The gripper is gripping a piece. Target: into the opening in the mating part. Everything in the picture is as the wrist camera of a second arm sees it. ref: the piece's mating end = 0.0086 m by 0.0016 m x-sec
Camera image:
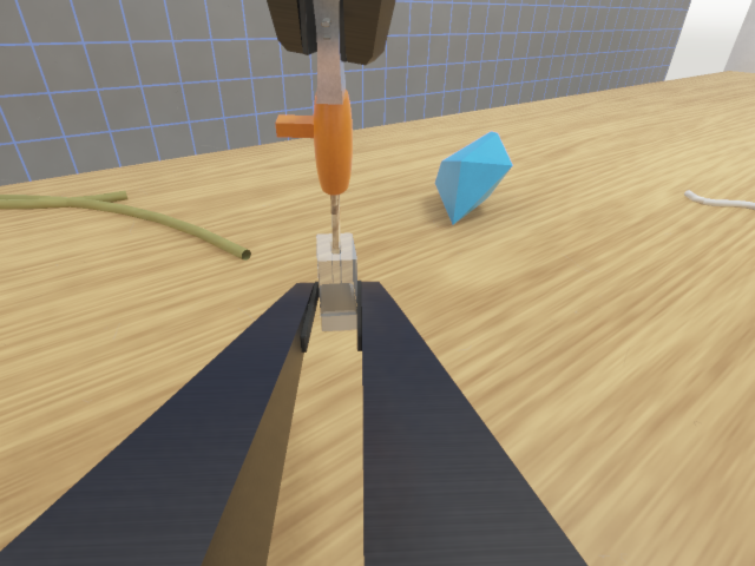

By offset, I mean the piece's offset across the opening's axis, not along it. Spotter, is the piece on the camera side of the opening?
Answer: Yes
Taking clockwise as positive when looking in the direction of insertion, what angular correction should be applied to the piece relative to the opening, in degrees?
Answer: -7°
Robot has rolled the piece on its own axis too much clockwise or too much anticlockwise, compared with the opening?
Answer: clockwise
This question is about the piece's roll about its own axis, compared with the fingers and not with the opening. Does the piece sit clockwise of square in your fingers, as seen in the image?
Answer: No
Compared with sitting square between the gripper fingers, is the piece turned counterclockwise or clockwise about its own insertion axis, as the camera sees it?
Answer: Counterclockwise
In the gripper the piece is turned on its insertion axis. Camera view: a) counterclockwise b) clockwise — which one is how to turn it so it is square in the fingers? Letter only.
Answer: b
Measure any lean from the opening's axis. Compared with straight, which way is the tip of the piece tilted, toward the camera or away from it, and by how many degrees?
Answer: Away from the camera, 12°
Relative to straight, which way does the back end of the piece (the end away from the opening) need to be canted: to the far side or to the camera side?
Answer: Far side
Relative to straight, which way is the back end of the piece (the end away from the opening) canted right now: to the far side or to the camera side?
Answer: Camera side
